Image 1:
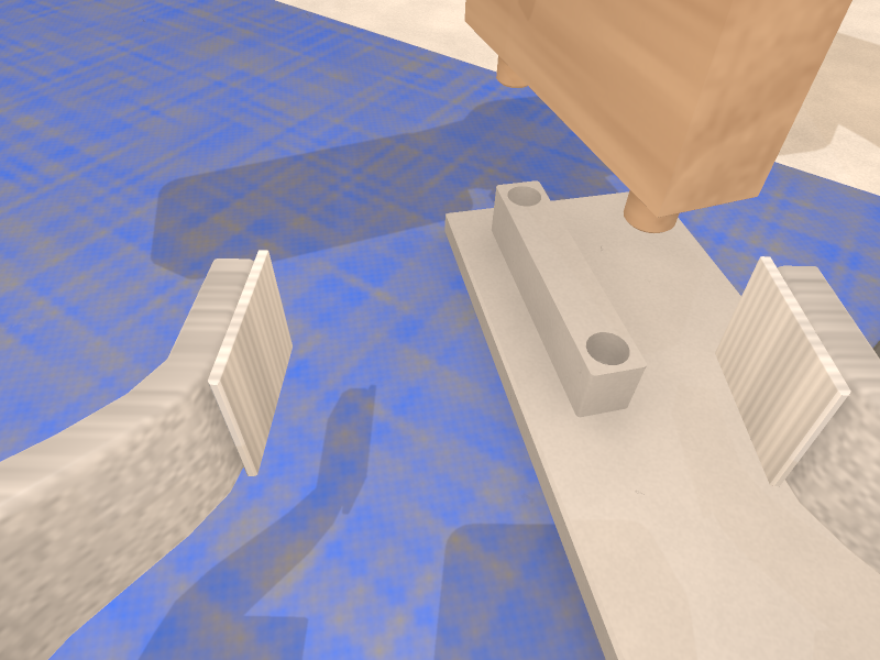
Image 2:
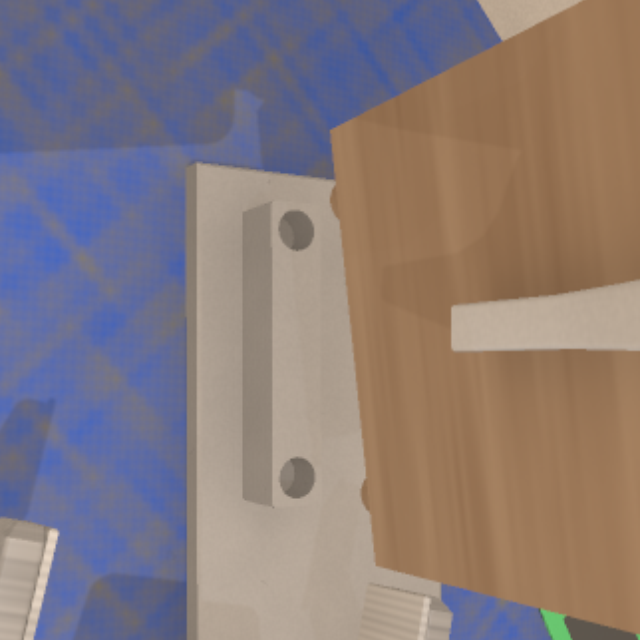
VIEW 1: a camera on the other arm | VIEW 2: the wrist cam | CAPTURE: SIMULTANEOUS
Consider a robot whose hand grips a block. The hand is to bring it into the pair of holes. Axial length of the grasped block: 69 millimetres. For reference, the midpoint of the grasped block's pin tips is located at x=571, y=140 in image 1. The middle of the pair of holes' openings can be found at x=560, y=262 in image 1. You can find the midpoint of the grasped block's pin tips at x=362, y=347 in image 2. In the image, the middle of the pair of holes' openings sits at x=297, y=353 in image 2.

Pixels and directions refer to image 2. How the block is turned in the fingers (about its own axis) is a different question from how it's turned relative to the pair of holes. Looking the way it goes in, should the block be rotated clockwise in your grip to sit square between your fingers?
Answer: Yes

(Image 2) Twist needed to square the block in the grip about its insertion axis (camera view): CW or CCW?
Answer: CW

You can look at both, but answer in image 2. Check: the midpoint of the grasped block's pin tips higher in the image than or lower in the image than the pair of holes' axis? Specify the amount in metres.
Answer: Higher, 0.0002 m

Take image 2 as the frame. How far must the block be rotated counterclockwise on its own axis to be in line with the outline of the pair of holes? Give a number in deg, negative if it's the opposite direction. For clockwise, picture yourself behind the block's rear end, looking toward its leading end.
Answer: -6

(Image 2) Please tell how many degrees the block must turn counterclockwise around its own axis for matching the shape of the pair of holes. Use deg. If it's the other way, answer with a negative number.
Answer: -6

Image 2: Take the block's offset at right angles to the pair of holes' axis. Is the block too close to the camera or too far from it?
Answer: Too close

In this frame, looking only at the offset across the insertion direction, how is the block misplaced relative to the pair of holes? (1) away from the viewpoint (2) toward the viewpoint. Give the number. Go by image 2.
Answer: 2

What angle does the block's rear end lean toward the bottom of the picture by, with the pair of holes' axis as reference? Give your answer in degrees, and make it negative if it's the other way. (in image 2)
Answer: -1
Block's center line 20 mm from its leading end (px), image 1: x=596, y=13
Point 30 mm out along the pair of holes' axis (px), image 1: x=593, y=127
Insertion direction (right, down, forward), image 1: [-0.03, 0.67, 0.74]
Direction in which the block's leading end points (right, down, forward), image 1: [-0.02, 0.68, 0.73]
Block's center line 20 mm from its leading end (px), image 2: x=439, y=339
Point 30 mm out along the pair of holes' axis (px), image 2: x=387, y=347
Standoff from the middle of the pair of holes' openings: 0.0281 m
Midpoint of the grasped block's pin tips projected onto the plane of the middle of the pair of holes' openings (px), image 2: x=280, y=353
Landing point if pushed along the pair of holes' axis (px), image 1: x=545, y=265
